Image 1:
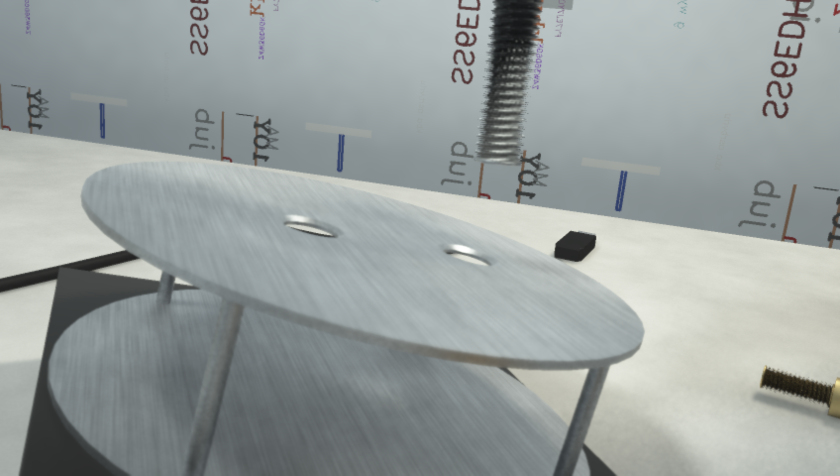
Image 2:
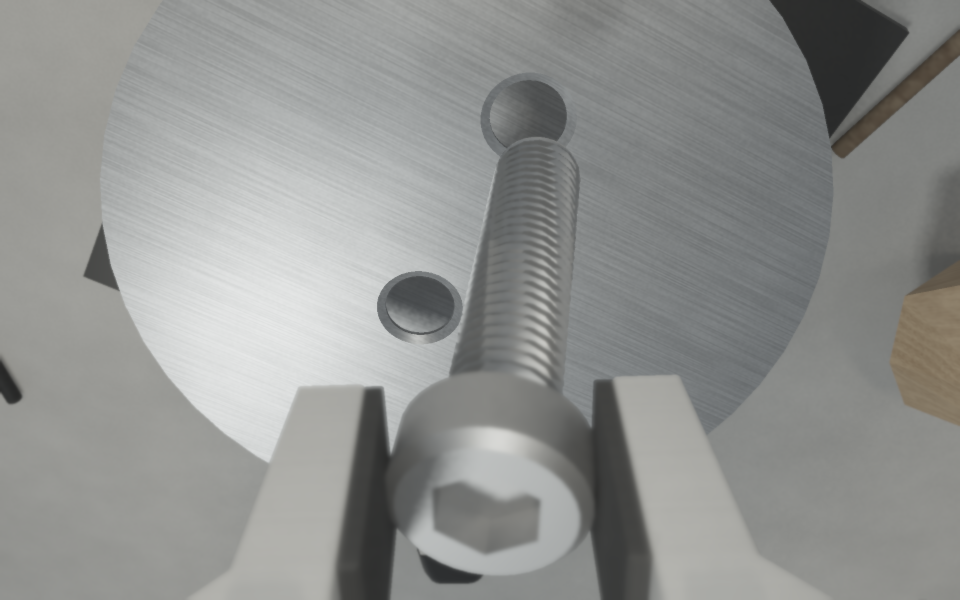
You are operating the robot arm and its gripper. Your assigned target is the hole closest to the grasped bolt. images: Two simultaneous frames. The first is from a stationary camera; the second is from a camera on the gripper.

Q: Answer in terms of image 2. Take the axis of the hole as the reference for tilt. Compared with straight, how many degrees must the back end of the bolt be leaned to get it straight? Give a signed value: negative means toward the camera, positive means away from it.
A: -4°

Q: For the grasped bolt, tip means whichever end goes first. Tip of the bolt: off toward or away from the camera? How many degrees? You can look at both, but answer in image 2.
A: Toward, 4°

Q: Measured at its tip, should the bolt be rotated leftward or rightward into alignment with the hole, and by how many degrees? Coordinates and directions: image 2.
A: Leftward, 8°

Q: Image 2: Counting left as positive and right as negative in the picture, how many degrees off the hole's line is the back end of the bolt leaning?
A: 8°

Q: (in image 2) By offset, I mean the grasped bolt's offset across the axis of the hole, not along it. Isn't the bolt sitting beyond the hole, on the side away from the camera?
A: No

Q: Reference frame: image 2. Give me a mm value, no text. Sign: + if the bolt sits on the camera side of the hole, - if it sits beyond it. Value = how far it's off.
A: 1

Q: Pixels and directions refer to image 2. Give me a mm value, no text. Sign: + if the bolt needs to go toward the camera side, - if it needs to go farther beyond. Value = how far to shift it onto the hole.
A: -1
